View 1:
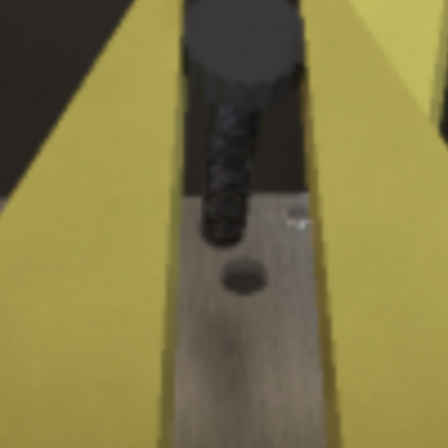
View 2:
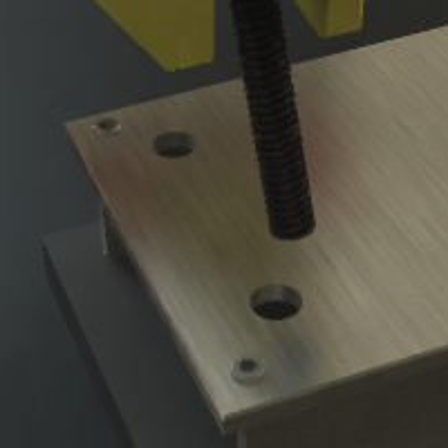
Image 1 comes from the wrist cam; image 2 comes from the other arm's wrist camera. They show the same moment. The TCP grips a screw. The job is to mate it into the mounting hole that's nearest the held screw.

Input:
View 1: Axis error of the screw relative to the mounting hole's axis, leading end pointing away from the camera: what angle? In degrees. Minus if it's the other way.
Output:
9
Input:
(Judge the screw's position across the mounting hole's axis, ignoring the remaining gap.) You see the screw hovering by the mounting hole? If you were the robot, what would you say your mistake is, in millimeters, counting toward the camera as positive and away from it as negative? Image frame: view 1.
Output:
+0.9 mm
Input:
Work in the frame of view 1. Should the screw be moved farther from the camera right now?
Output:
Yes
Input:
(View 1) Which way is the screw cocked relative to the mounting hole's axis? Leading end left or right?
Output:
Left
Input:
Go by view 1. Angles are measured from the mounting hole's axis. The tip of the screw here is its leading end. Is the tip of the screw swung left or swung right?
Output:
It's swung left.
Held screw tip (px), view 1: (222, 232)
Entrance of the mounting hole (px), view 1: (244, 276)
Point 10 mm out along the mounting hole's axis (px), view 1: (244, 228)
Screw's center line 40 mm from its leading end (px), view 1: (244, 41)
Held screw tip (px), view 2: (292, 229)
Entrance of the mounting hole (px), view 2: (275, 301)
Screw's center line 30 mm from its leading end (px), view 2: (255, 11)
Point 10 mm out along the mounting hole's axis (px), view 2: (274, 241)
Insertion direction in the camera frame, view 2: [0.07, 0.85, 0.52]
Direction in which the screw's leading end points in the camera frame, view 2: [0.19, 0.90, 0.40]
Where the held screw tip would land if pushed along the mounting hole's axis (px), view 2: (294, 291)
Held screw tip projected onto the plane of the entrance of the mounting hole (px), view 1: (223, 281)
